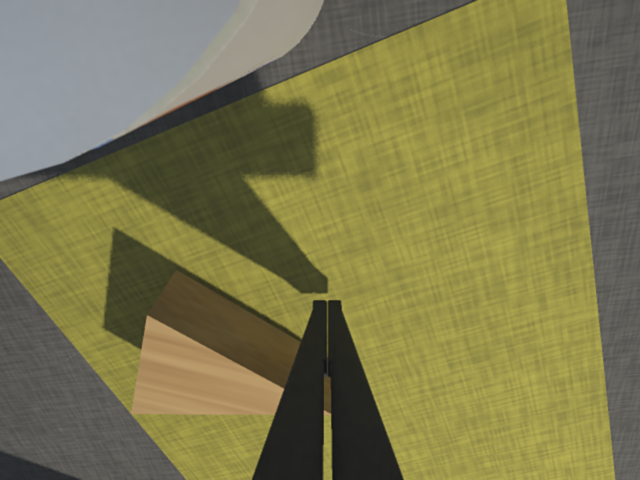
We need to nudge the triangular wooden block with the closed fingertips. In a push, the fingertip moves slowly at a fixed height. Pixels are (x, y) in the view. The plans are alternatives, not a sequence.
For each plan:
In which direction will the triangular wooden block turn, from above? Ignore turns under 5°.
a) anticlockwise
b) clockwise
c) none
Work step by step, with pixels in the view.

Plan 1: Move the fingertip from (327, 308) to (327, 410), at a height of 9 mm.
Center of mass: (215, 356)
Looking along the push, its line passes 49 mm left of the center of mass.
Pushing on the left turns it clockwise.
Answer: b

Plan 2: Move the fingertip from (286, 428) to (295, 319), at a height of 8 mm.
Center of mass: (215, 356)
Looking along the push, its line passes 33 mm right of the center of mass.
Pushing on the right turns it counterclockwise.
Answer: a
